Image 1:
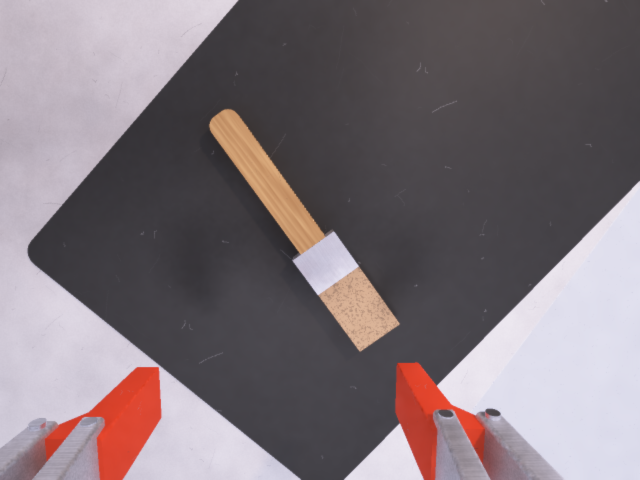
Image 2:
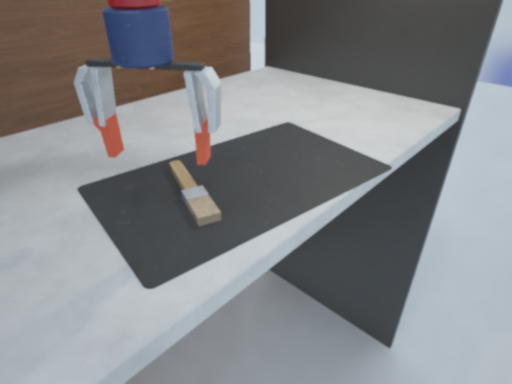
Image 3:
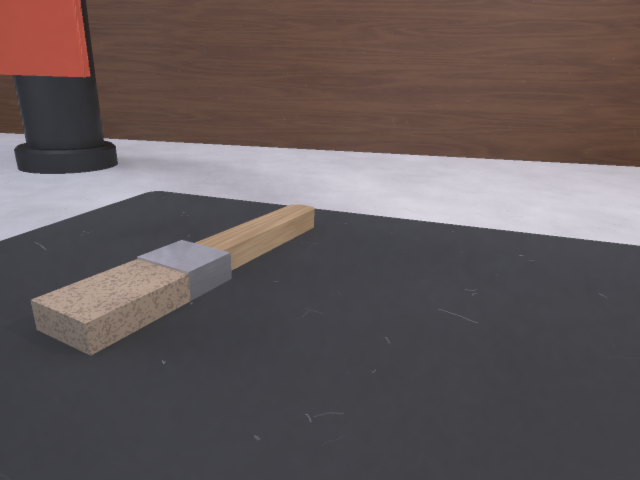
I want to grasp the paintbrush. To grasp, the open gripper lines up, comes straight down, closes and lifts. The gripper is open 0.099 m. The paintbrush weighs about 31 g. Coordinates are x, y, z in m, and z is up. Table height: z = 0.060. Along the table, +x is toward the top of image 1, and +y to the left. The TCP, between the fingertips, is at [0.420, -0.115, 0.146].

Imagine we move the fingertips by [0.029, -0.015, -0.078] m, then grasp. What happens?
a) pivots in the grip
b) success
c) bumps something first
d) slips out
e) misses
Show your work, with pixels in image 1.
Open fingertips: [230, 280] and [391, 278]
Their height above the table: 0.008 m
Way in: clear.
The fingers overlap it by 0.005 m from their tips.
Width at the pads: 0.043 m
Once gripped, the pads press on it head-on.
Weight: about 31 g
Center of mass: [310, 241], 0.029 m horizontally from the middle of where it's gripped
The pads can hold that.
Answer: b
